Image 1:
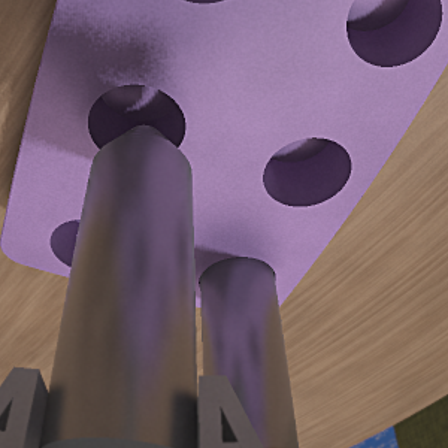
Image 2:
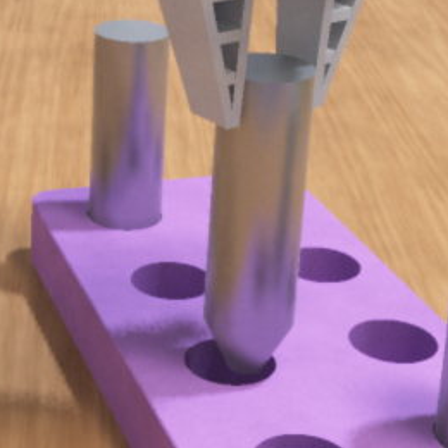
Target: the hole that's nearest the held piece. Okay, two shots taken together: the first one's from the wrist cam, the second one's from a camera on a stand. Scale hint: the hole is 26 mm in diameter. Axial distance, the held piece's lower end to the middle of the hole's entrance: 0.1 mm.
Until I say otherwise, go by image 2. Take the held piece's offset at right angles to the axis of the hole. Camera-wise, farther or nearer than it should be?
Nearer
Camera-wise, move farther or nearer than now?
Farther
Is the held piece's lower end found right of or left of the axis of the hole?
Right
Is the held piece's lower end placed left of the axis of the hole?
No
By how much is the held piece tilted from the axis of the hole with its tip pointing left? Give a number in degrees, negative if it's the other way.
0
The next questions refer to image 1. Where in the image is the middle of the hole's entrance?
[136, 126]
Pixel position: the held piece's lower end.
[144, 139]
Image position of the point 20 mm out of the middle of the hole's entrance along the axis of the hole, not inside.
[130, 176]
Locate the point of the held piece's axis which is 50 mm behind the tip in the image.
[131, 288]
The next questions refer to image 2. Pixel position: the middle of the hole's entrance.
[230, 361]
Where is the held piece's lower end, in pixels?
[245, 365]
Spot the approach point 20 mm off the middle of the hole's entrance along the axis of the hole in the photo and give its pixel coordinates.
[234, 297]
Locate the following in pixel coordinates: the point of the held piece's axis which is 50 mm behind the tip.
[257, 200]
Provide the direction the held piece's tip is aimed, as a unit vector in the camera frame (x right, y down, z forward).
[-0.04, 0.94, 0.33]
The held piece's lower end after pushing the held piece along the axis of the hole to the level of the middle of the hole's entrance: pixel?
[245, 365]
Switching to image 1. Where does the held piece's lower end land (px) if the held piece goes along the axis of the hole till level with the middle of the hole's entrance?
[144, 139]
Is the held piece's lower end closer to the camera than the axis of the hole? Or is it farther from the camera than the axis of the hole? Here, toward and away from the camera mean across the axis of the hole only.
Farther
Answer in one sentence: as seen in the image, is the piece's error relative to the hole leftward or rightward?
Its error is rightward.
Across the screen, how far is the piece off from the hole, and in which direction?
2.4 mm to the right
